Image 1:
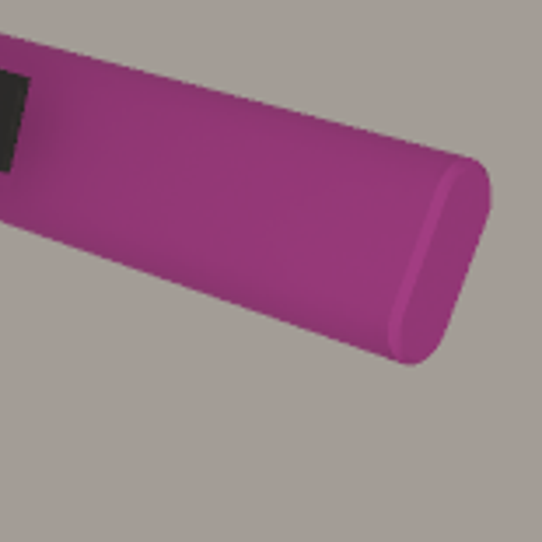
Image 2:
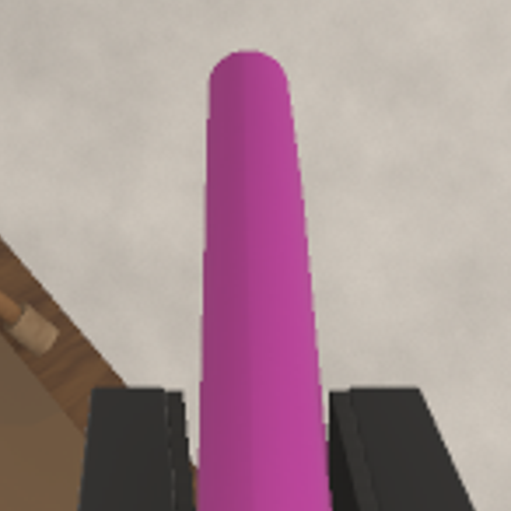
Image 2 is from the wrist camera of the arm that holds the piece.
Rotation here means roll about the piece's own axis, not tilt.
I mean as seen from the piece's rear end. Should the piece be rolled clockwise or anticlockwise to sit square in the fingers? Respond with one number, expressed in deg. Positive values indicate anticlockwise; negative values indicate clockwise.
-9
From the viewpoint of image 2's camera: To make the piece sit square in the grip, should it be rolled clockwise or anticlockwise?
clockwise
